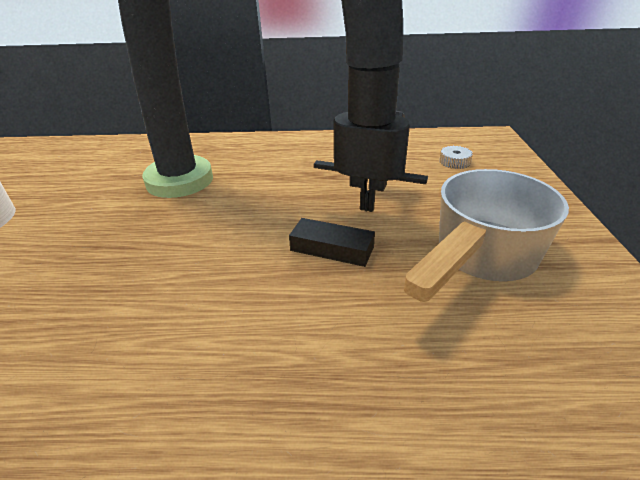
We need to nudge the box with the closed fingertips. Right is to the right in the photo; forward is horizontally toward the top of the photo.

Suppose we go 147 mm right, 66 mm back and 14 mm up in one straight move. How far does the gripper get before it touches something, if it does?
About 18 mm
